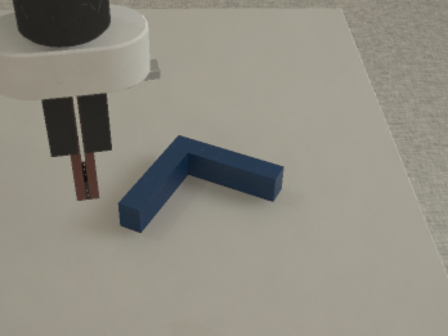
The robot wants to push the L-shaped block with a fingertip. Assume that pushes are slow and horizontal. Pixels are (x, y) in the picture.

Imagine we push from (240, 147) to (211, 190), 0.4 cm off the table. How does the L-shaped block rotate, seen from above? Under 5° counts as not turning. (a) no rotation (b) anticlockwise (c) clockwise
c
